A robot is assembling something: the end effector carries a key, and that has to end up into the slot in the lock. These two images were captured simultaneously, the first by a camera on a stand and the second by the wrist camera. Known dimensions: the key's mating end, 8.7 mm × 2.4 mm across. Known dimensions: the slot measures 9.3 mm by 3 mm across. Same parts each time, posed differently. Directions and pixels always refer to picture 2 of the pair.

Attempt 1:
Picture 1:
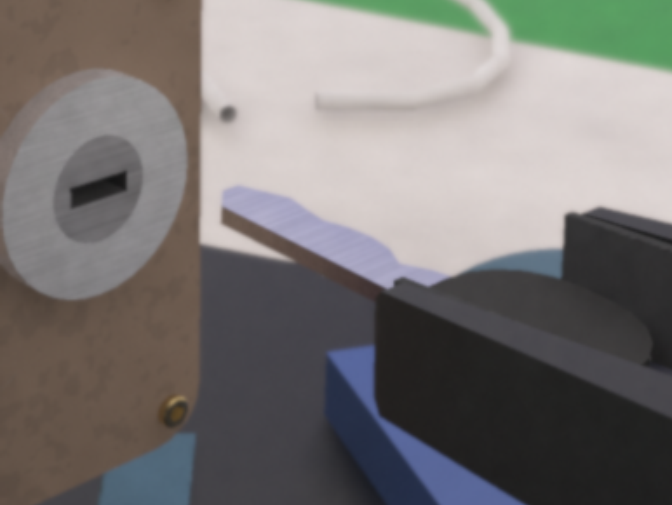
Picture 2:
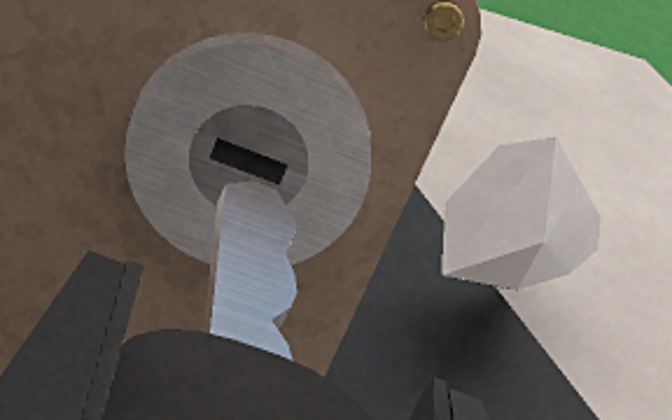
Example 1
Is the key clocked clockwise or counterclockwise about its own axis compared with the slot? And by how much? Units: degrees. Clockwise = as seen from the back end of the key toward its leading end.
clockwise, 1°
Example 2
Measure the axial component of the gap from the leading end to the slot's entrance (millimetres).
24.5 mm

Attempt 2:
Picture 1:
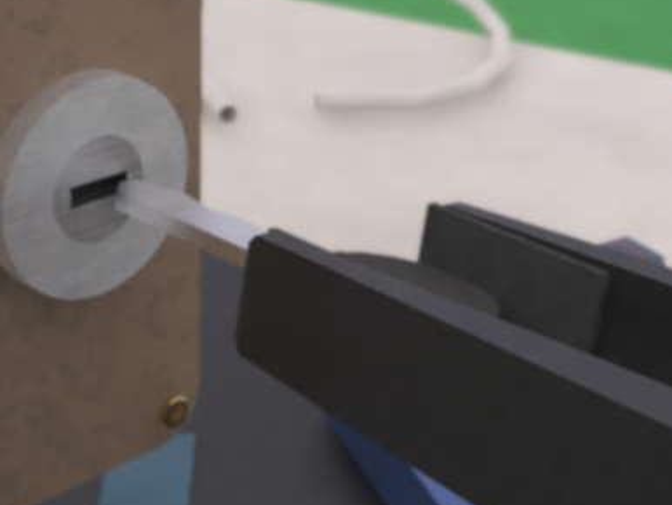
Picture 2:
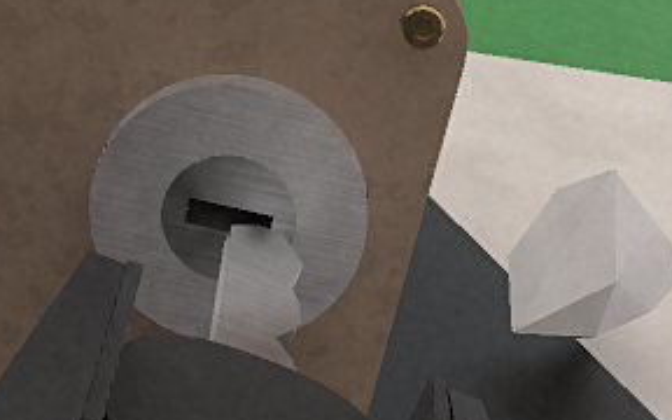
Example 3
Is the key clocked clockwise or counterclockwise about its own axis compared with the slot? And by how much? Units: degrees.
clockwise, 10°
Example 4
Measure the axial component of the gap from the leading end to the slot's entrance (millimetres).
0.2 mm

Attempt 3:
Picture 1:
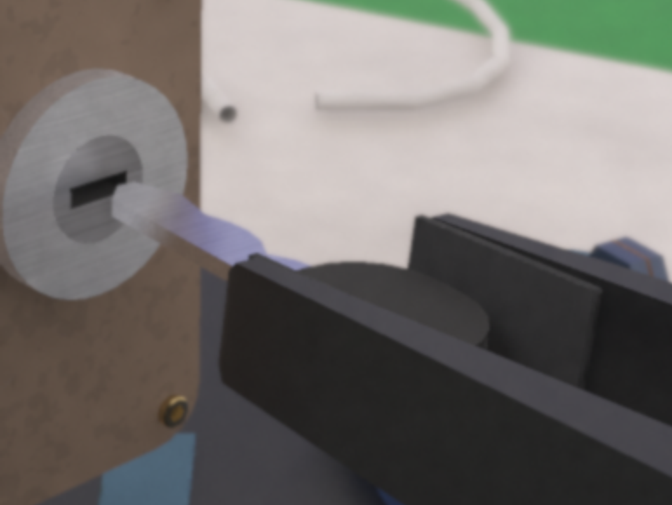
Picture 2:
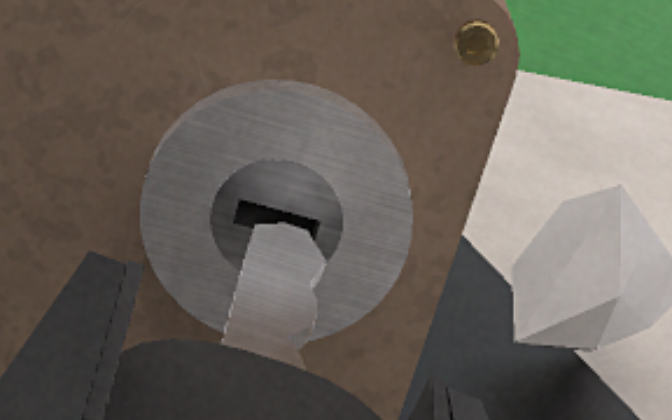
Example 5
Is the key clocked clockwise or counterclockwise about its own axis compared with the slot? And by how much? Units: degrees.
clockwise, 2°
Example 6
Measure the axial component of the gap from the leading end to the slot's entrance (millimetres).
3.0 mm

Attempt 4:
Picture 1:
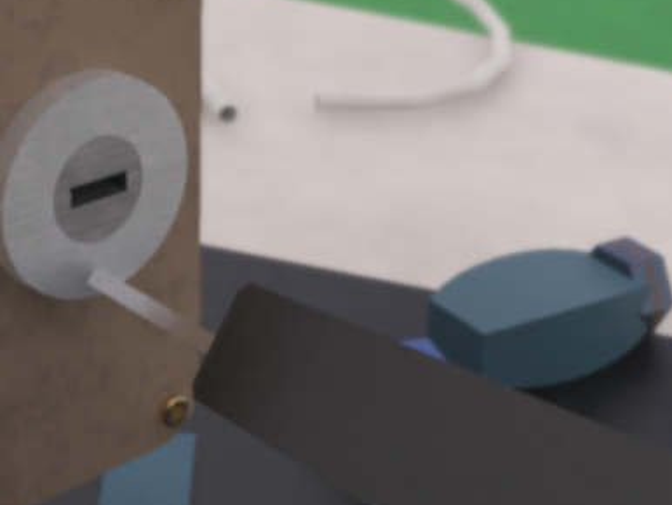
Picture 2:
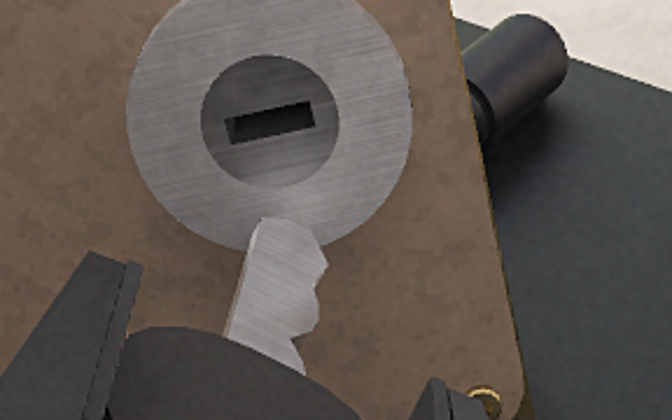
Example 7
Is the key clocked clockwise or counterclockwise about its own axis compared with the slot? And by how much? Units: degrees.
clockwise, 41°
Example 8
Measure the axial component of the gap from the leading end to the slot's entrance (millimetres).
0.3 mm

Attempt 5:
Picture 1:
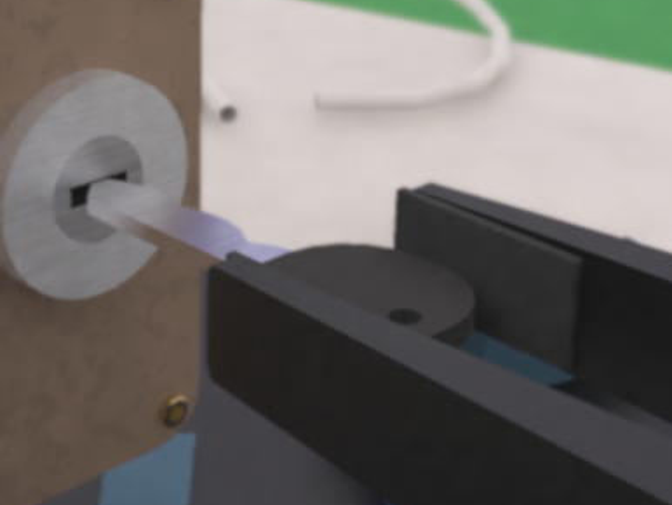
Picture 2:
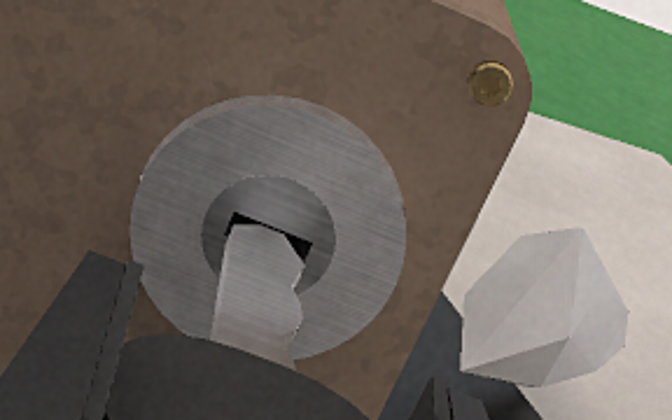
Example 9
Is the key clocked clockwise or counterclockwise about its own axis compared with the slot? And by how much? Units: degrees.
0°
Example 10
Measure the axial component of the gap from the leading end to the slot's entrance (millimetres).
0.1 mm
